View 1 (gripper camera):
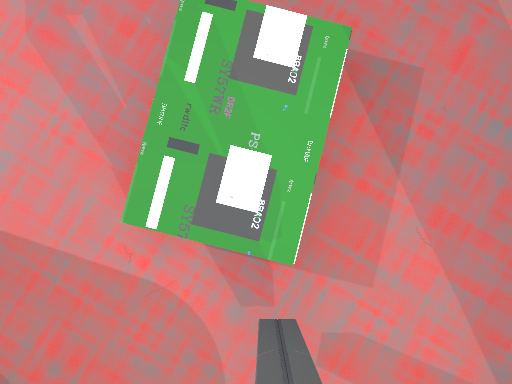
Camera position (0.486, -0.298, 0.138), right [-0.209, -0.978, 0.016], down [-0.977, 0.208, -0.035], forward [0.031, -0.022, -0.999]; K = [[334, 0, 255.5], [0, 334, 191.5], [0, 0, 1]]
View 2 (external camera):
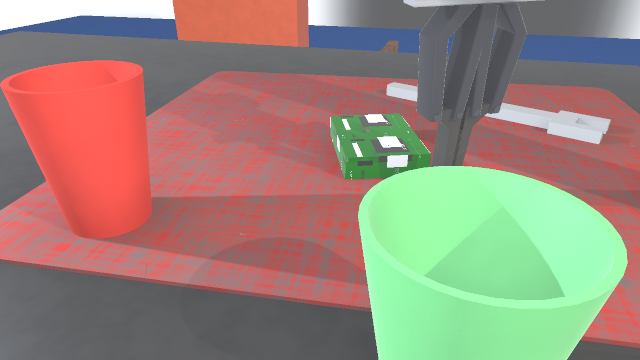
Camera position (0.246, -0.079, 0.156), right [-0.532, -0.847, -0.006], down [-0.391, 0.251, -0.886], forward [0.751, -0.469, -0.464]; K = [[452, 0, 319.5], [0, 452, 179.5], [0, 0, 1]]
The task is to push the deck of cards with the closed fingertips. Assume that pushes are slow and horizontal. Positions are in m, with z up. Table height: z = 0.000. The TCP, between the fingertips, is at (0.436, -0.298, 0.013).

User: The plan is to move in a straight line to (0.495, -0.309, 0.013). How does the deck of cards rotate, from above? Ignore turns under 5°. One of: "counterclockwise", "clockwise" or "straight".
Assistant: counterclockwise
